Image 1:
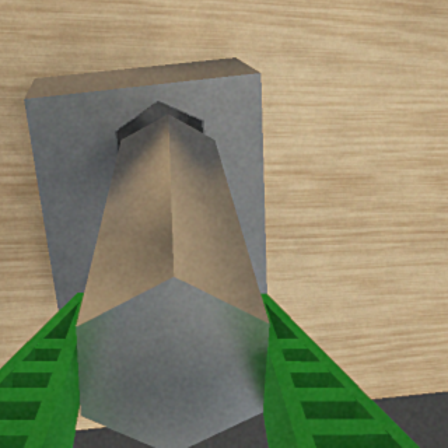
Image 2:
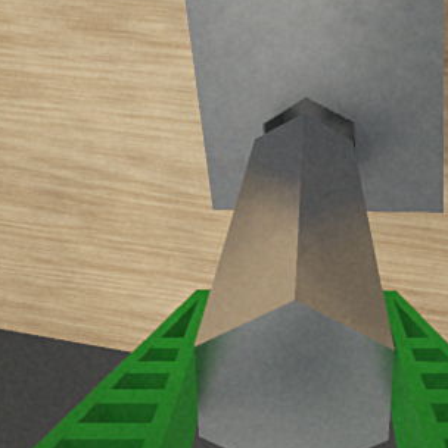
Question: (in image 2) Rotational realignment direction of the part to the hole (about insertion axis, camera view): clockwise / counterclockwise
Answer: counterclockwise
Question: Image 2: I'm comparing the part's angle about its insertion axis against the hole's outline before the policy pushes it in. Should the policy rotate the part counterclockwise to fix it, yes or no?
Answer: Yes.
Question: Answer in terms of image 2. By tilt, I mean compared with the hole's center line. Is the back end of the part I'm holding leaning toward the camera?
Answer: Yes.
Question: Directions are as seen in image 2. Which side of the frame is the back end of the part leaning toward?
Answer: Right
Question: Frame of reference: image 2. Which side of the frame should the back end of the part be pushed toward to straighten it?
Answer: Left
